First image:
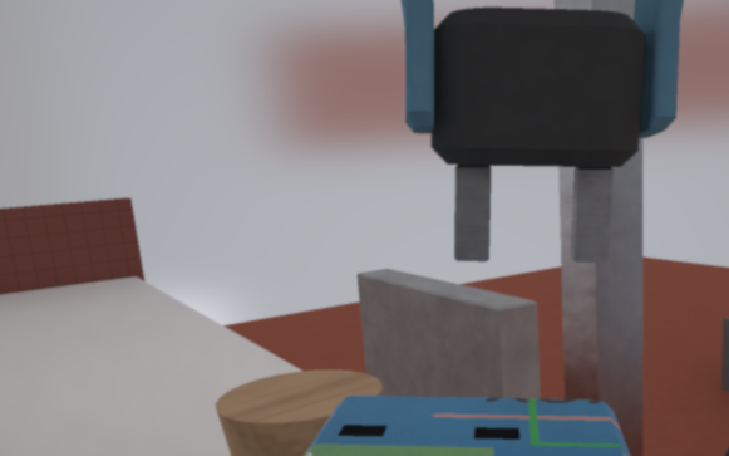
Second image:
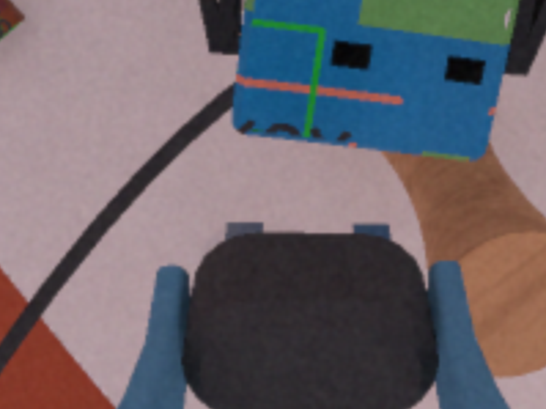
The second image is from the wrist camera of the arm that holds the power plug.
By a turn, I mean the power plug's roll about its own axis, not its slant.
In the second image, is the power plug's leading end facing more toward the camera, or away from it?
Away
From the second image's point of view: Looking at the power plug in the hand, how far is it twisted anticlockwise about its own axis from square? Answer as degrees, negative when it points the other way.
-2
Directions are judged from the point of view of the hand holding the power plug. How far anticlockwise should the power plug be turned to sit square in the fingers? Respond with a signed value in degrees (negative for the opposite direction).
2
